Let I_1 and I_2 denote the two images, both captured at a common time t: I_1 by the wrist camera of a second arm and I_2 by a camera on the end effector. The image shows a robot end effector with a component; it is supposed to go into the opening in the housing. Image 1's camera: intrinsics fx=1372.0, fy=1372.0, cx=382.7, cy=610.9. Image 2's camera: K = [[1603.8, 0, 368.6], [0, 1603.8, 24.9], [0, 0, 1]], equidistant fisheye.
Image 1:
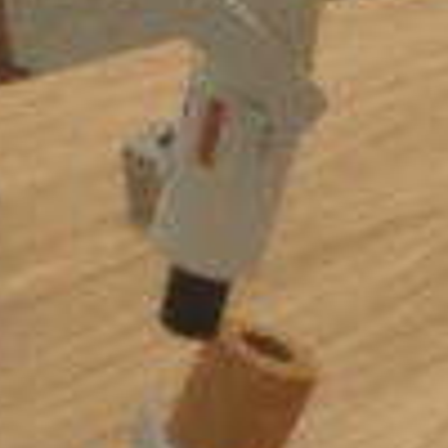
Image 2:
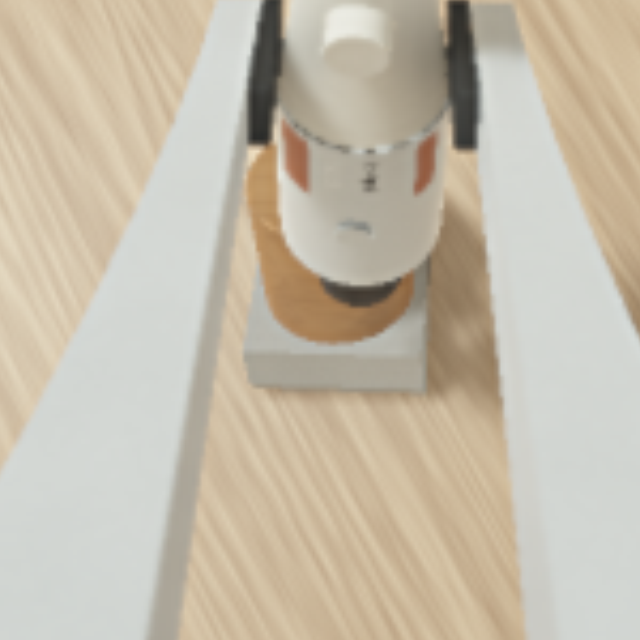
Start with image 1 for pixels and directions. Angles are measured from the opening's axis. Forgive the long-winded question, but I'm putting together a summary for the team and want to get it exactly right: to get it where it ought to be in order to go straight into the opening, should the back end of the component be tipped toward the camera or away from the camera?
Away
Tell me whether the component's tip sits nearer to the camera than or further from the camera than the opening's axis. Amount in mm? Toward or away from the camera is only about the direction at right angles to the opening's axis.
nearer, 13 mm
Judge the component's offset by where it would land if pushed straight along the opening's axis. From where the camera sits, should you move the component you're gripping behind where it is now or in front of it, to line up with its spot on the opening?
Behind
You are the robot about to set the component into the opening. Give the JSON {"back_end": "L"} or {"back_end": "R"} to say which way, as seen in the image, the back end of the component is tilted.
{"back_end": "L"}
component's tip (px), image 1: (188,325)
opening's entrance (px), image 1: (267,346)
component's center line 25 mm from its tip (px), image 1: (221,198)
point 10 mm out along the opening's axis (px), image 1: (288,300)
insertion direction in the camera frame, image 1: [-0.44, 0.79, 0.43]
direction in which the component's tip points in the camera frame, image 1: [-0.31, 0.75, 0.58]
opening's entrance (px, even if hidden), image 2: (325,178)
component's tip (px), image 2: (360,272)
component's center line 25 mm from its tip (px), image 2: (361,173)
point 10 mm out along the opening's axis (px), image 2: (318,129)
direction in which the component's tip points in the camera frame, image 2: [-0.01, 0.61, 0.79]
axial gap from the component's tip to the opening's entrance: 1 mm
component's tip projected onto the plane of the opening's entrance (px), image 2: (360,278)
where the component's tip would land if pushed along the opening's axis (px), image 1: (185,331)
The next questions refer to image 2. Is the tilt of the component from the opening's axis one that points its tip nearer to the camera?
no
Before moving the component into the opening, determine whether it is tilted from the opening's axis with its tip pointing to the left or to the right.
left
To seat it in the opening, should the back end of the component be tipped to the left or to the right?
left
